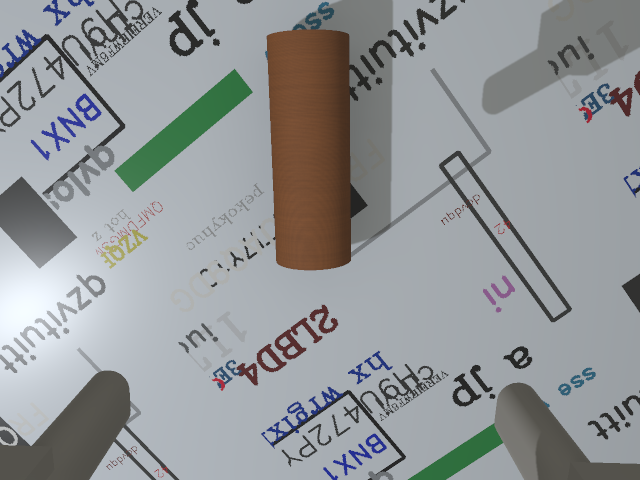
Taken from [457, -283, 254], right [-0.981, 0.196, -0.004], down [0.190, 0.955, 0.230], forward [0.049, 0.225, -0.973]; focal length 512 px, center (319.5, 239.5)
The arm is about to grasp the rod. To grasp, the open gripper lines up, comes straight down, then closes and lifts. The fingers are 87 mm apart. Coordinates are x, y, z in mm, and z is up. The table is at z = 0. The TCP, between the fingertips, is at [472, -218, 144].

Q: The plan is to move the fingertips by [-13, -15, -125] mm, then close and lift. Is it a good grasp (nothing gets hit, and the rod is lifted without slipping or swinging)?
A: Yes

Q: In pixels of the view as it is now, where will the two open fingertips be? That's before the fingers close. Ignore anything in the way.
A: [246, 222] and [431, 228]

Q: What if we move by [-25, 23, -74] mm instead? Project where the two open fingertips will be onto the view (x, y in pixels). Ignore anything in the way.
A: [280, 337] and [504, 344]

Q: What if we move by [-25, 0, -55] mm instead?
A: [260, 299] and [515, 307]

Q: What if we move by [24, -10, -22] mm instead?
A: [65, 340] and [378, 349]

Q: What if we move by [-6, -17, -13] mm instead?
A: [153, 310] and [494, 320]
